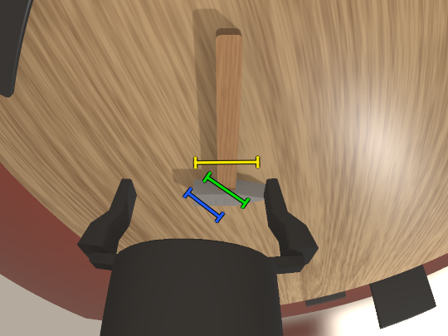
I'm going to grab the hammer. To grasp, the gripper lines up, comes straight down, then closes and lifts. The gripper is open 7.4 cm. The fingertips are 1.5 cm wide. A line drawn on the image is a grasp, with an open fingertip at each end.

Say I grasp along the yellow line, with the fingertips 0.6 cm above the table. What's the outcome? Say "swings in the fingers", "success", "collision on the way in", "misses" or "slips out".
success
